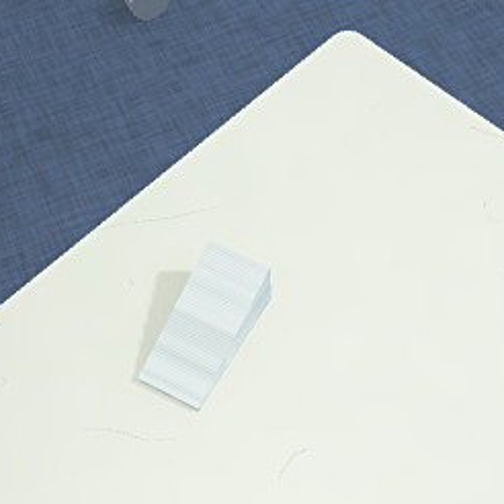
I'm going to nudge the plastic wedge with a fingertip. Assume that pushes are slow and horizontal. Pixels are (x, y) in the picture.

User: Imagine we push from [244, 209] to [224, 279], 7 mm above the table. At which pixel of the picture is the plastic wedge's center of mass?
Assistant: [214, 315]

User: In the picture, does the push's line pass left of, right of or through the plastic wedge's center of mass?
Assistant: Through it

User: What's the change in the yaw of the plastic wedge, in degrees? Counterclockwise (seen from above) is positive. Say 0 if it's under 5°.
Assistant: 0
